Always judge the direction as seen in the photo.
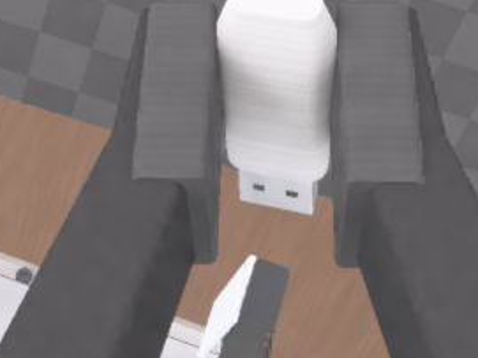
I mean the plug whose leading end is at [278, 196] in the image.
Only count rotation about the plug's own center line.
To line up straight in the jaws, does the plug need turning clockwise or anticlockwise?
Anticlockwise
